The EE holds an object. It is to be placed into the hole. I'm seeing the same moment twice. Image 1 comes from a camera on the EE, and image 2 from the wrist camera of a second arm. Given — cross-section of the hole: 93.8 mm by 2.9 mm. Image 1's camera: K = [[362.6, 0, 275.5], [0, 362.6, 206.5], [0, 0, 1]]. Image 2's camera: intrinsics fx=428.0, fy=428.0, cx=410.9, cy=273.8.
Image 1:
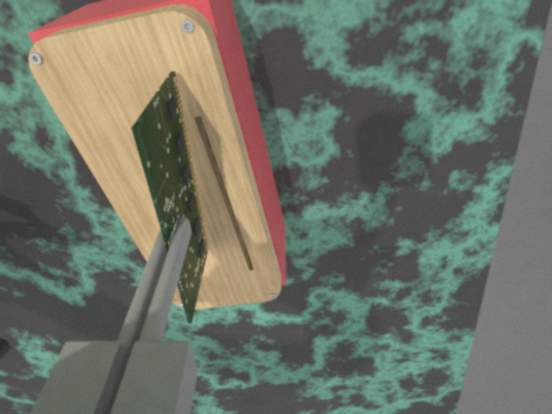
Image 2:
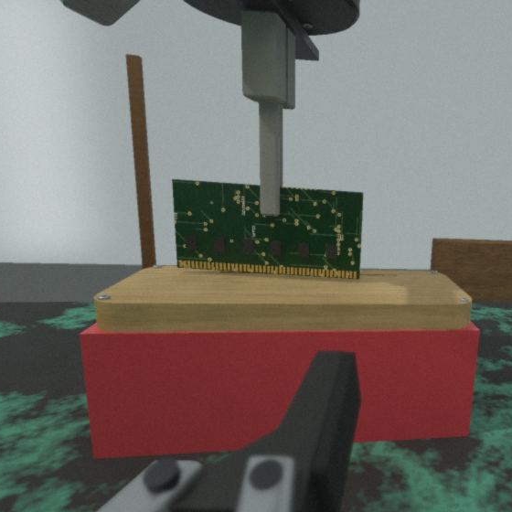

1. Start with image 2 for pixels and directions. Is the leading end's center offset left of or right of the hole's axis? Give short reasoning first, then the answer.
Leading end at (269, 273), hole at (311, 273)
Gap along the axis ≈ 2.4 mm
Pushed straight in, it lands at (269, 277)
Its miss has a component of 42.5 px left
Scale that way ≈ 1.96 px/mm
Offset = 42.5 / 1.96 = 21.7 mm
Answer: Left

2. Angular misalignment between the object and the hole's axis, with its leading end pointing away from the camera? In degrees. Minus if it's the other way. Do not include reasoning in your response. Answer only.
1

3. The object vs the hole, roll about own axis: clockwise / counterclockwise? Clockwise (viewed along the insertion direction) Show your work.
Across its leading end, its midline runs from (182, 267) to (355, 278)
Matched to the hole, that would run from (176, 271) to (355, 275)
So it's rolled about 10° clockwise
Answer: Clockwise

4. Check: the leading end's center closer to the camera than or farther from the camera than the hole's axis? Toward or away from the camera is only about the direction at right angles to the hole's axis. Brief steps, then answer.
Image 2: leading end at (269, 273), hole at (311, 273)
Image 1: leading end at (193, 176), hole at (229, 206)
Let g be the gap along the axis, d the offset away from image 2's camera, and s the offset to the right in image 2
s ≈ -21.7 mm
In image 2 it looks 0.0 mm out along the axis: 0.97 g + 0.23 d + 0.01 s = 0.0
In image 1 it looks -17.7 mm across the axis (right is positive): 0.89 d + 0.46 s = -17.7
Solving: g = 2.3 mm, d = -8.7 mm
Answer: Closer
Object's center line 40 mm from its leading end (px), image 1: (171, 240)
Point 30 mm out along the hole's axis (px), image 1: (221, 251)
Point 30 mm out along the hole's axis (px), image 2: (312, 218)
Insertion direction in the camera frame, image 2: [-0.06, 0.97, 0.22]
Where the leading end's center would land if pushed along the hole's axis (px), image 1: (194, 173)
